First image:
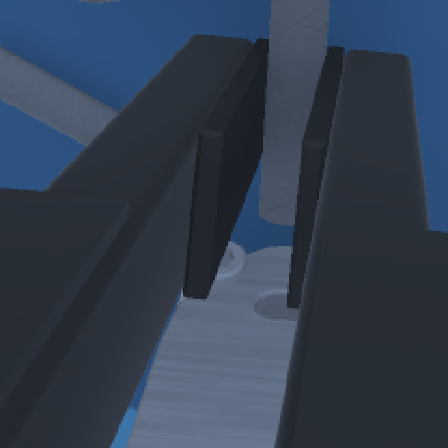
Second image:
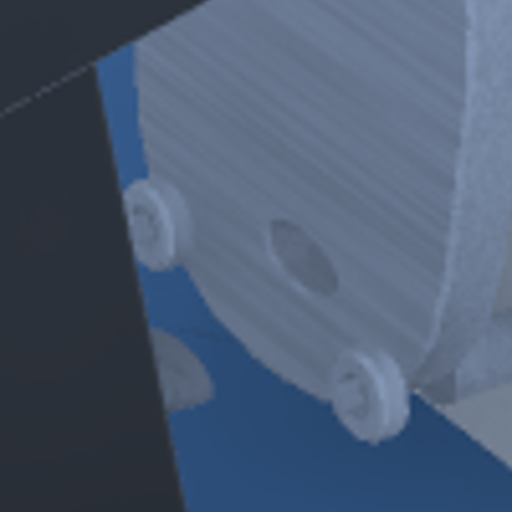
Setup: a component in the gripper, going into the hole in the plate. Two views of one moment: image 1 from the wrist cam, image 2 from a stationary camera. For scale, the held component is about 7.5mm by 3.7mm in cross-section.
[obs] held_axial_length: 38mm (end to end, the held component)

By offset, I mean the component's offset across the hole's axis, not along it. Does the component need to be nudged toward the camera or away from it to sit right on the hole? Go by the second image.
Toward it
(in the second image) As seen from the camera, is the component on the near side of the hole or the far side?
far
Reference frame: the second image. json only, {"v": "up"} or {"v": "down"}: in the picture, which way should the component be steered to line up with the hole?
{"v": "up"}
